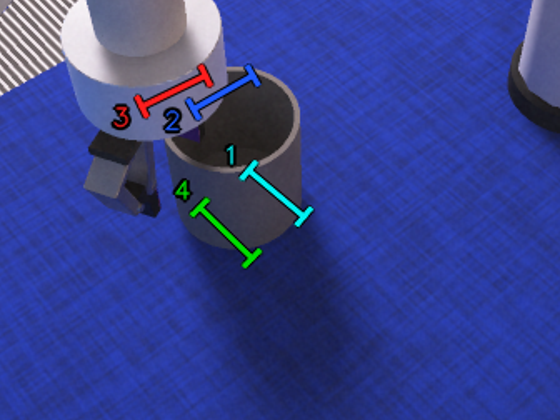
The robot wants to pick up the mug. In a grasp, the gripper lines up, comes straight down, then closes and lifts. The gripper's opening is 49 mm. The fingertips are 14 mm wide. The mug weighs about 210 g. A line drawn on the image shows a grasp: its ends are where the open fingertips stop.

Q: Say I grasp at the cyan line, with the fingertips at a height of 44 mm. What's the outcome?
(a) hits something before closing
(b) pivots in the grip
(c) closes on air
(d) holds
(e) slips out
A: d
